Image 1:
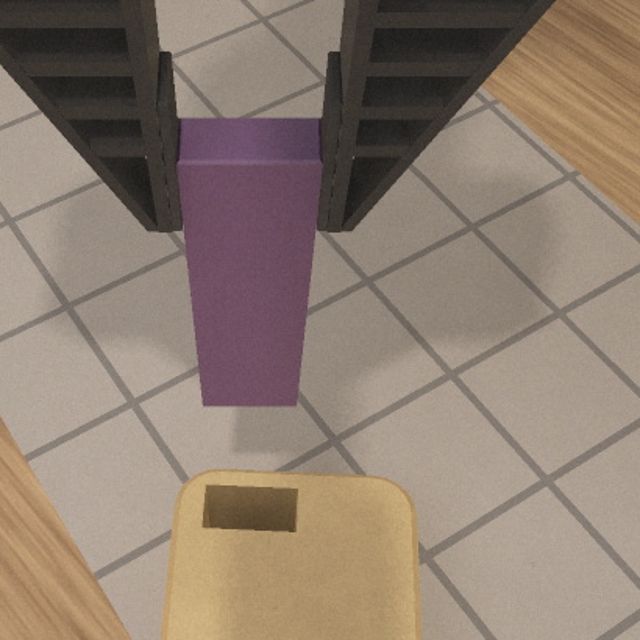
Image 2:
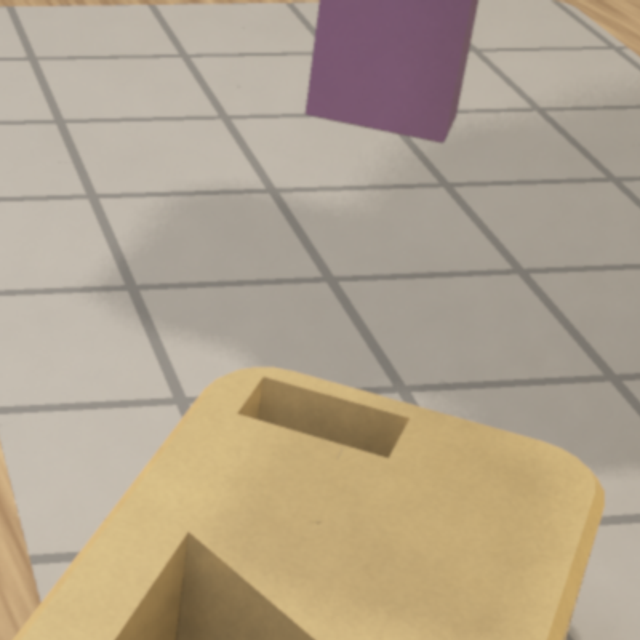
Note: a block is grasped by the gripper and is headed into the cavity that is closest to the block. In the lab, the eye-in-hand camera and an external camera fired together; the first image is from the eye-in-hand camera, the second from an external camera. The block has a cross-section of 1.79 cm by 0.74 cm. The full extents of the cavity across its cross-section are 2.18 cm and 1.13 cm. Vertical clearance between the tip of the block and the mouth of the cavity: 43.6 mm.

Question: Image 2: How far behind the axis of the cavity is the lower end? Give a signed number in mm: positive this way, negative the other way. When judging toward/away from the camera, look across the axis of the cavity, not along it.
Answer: 4
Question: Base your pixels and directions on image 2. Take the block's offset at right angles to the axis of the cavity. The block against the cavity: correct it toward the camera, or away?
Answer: toward the camera
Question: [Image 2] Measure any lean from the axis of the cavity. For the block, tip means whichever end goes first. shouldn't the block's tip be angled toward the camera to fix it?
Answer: yes
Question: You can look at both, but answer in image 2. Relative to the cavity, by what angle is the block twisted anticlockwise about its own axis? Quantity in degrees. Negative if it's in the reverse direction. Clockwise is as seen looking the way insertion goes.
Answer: 3
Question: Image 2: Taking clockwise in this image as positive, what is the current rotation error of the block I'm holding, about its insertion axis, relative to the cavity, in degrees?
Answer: -3°
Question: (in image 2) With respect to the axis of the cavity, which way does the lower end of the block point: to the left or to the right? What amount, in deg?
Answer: 1 degree right
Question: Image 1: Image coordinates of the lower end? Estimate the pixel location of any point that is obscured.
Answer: (249, 390)
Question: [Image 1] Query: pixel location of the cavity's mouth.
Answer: (250, 508)
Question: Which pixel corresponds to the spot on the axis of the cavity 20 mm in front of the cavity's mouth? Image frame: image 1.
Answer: (249, 466)
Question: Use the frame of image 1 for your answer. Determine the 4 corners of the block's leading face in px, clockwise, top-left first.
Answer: (205, 375), (293, 375), (294, 405), (205, 405)
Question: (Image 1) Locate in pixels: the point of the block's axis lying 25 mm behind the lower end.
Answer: (249, 320)
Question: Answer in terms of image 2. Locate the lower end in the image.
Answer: (380, 117)
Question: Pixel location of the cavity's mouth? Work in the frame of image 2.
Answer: (323, 415)
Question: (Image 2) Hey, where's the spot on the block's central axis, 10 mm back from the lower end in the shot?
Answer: (391, 46)
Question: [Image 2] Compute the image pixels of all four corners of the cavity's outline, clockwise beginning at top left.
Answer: (263, 376), (410, 418), (388, 458), (236, 413)
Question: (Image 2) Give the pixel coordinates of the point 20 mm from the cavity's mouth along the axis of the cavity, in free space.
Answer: (344, 292)
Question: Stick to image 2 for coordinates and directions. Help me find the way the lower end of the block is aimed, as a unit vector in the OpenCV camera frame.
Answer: [-0.01, 0.79, 0.61]
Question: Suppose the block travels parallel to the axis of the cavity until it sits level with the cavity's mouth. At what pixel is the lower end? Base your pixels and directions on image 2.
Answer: (331, 402)
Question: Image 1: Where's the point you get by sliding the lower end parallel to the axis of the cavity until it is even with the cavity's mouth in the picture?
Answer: (251, 492)
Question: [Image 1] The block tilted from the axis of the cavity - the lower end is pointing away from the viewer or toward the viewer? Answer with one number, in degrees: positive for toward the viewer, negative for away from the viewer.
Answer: -6
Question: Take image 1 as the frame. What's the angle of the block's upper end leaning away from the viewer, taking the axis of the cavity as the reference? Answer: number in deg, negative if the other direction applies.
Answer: -6
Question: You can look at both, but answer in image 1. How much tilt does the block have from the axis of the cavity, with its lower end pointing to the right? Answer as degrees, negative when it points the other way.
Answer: 0
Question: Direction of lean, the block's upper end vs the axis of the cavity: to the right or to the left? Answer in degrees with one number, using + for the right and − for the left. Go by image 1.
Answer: 0
